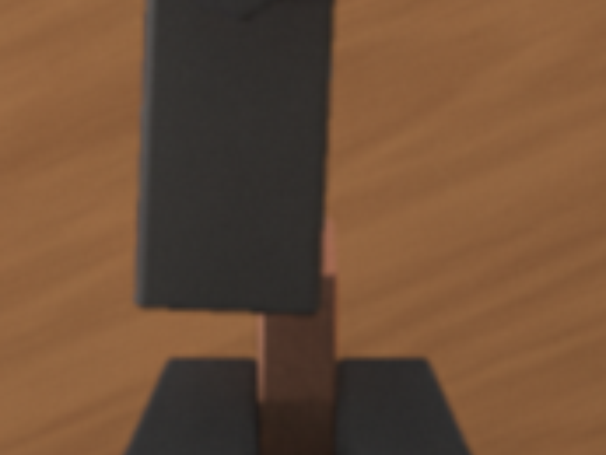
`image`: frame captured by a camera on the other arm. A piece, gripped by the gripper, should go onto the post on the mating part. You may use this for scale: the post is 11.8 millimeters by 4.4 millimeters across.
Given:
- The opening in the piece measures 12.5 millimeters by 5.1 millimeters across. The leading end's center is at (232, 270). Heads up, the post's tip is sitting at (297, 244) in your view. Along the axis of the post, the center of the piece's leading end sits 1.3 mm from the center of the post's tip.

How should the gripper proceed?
Tilt the piece's tail end 3 deg left, pivoting on its leading end. Move the piece 3.7 mm right and 9.5 mm farther from the camera. Then slide it straight on.

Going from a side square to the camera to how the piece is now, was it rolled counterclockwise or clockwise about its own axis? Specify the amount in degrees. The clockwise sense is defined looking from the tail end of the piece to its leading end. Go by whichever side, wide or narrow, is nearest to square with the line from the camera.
clockwise, 1 deg

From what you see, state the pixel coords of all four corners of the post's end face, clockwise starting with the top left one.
(262, 218), (333, 218), (337, 274), (258, 274)

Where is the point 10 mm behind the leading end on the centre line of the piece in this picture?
(240, 86)

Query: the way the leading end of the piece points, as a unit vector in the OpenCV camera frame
[-0.04, 1.00, 0.08]

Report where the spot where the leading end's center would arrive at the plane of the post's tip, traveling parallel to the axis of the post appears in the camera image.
(232, 294)

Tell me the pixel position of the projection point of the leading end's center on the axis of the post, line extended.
(297, 223)
